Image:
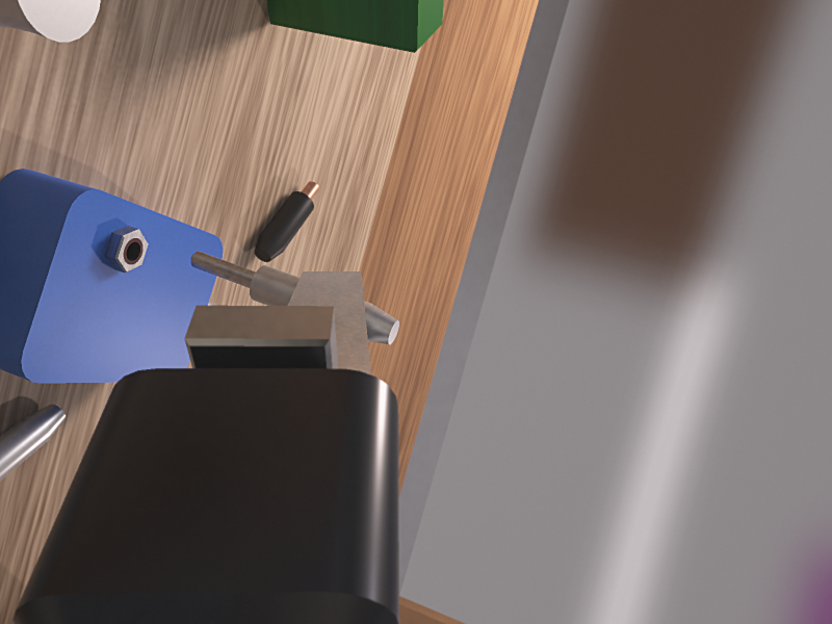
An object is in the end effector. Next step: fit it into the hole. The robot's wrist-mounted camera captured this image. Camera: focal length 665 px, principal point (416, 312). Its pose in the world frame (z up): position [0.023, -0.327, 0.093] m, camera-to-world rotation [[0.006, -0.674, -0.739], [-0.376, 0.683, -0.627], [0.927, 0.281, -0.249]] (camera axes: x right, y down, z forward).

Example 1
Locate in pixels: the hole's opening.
(133, 251)
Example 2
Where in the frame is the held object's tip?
(194, 258)
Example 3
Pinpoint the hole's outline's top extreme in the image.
(136, 242)
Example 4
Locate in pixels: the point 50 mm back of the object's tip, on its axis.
(387, 330)
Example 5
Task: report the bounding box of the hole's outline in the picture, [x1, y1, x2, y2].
[126, 241, 140, 261]
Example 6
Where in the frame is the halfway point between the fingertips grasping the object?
(334, 297)
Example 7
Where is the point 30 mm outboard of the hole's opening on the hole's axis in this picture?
(240, 285)
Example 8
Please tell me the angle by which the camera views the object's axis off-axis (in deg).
56.9 degrees
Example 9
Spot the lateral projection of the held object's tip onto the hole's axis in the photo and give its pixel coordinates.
(193, 270)
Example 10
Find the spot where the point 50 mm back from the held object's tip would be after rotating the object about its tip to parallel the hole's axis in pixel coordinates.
(391, 319)
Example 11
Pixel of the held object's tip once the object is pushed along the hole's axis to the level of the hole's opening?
(134, 239)
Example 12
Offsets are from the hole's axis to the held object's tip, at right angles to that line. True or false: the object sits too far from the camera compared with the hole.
False
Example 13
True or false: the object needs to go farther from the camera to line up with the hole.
True
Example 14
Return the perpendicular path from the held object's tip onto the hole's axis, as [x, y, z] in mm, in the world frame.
[-2.4, 1.6, 0.0]
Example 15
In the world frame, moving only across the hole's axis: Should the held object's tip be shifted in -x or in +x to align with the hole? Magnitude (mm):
-x, 2.4 mm
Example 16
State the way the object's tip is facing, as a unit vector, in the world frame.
[0.03, -0.04, -1.00]
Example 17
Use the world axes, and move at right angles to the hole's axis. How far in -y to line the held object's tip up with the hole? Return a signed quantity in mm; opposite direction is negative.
-1.6
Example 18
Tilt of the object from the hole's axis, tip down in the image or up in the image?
up
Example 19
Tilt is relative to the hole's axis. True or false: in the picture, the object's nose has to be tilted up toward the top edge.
False
